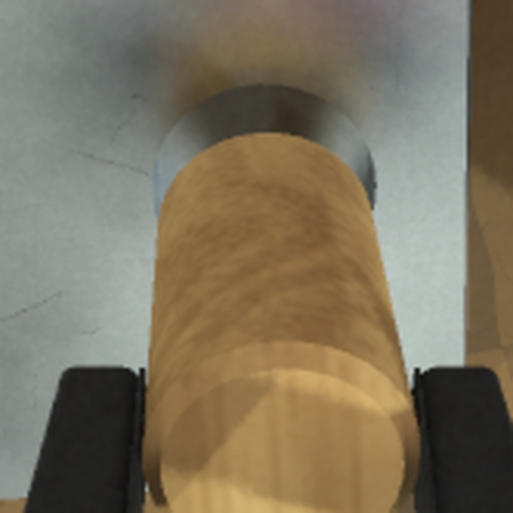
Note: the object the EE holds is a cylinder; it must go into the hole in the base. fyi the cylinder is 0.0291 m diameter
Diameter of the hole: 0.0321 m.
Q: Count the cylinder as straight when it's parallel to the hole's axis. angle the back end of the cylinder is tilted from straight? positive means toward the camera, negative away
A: -3°

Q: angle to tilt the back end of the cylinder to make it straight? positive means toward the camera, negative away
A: +3°
